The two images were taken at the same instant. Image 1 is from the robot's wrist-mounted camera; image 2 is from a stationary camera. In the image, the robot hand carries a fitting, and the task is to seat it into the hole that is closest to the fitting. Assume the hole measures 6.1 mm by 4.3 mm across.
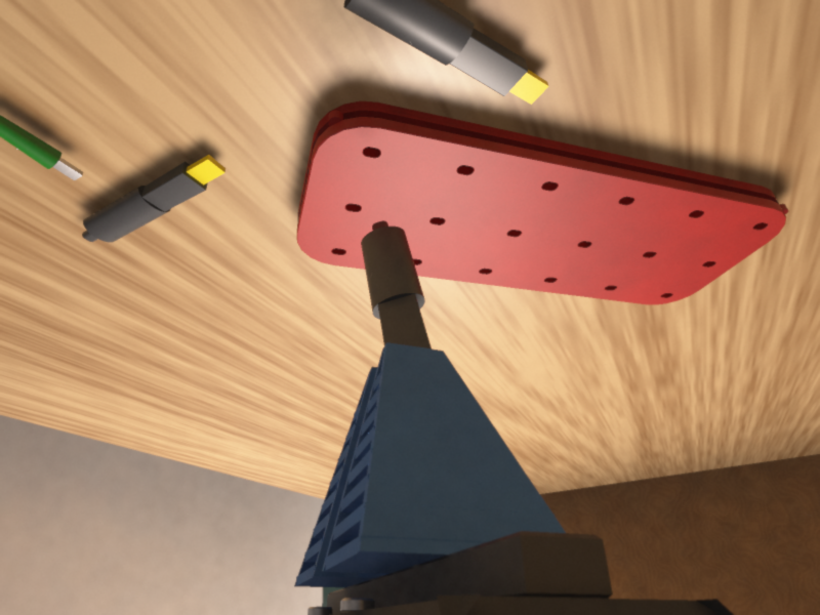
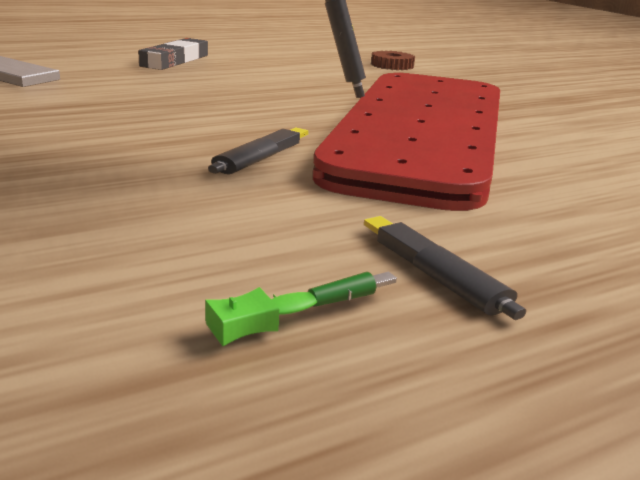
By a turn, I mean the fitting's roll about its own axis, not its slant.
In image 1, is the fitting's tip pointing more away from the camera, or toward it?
Away
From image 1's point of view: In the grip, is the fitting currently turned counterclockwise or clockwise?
Counterclockwise
